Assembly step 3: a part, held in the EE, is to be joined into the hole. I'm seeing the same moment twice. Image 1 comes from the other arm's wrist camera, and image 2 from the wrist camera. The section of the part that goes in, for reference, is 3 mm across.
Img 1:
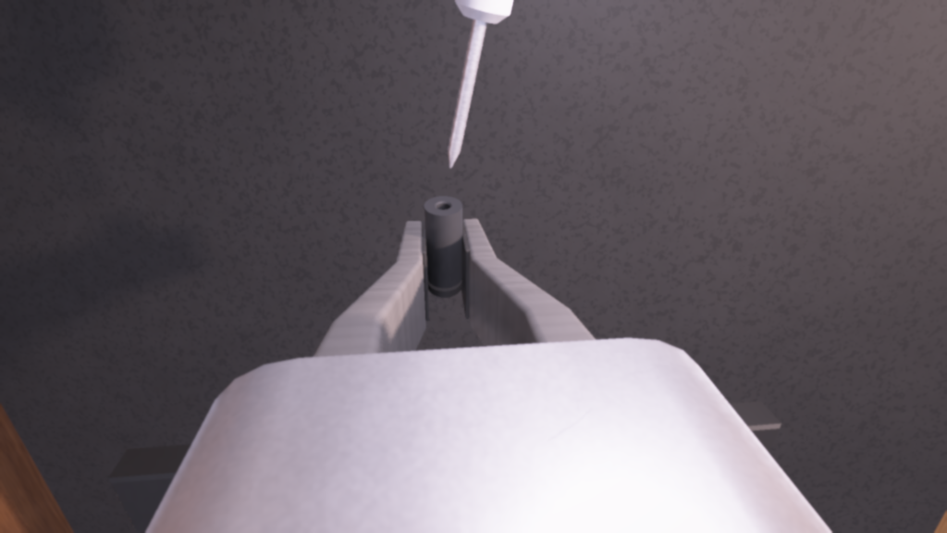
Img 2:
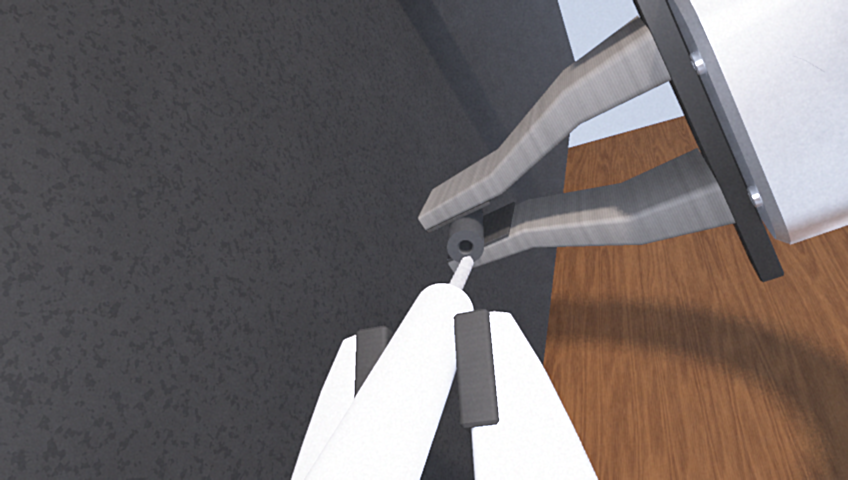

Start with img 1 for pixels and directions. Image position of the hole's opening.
[443, 205]
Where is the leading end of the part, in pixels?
[450, 167]
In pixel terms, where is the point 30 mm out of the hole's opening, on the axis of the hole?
[441, 87]
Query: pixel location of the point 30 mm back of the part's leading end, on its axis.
[477, 33]
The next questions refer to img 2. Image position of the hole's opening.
[465, 247]
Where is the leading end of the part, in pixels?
[469, 257]
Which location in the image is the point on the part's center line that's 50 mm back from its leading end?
[426, 348]
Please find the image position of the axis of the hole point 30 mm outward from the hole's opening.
[463, 304]
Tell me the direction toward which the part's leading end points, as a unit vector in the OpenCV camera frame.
[0.22, -0.27, 0.94]
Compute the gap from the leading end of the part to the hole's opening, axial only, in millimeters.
11.9 mm
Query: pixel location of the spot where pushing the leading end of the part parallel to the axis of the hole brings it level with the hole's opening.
[470, 237]
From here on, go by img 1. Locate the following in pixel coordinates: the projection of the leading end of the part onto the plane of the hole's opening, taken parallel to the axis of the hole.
[450, 210]
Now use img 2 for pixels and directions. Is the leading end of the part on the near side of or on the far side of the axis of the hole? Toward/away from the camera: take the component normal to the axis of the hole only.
Near side
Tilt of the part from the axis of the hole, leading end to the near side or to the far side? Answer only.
Far side
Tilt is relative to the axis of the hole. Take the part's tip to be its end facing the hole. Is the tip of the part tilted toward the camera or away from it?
away
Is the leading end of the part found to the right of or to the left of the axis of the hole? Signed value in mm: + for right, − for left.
1.2
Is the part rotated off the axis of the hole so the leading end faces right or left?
Right
